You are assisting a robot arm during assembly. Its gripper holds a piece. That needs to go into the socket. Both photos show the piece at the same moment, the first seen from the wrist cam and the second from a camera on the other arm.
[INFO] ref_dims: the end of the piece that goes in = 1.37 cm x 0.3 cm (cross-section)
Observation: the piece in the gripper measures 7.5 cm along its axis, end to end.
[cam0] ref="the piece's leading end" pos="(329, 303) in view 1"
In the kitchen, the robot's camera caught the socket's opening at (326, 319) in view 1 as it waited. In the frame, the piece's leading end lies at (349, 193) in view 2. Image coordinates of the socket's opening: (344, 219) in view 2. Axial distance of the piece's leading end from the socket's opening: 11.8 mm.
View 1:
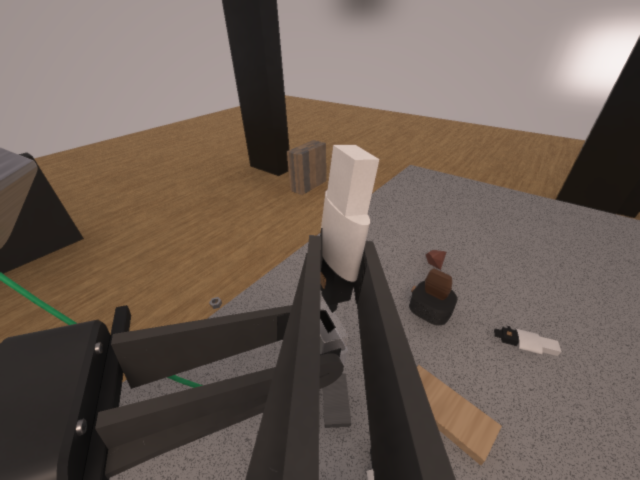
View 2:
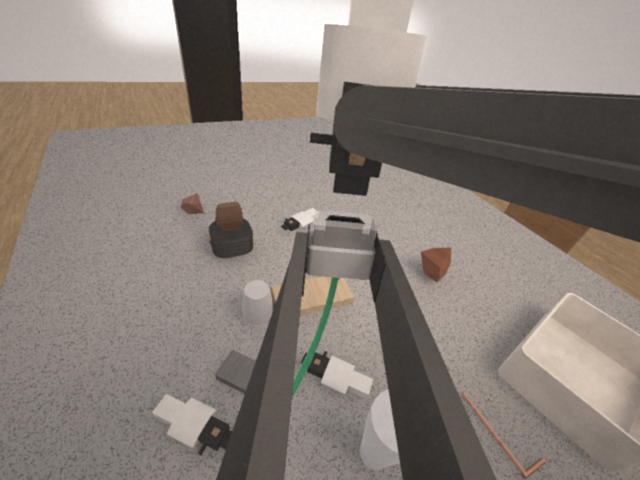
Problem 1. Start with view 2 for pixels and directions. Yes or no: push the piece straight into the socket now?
Yes. It's lined up and straight, so slide it straight in.
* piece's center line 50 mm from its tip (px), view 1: (344, 213)
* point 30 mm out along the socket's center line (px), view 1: (334, 274)
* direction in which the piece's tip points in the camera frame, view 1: [-0.11, 0.84, 0.53]
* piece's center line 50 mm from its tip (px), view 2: (373, 44)
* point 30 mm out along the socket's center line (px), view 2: (356, 147)
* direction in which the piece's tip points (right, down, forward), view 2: [-0.10, 0.85, 0.52]
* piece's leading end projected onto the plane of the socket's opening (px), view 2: (345, 219)
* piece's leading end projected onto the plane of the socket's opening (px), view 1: (326, 319)

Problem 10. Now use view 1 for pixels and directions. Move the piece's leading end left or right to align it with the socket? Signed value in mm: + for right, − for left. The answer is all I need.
-0.1
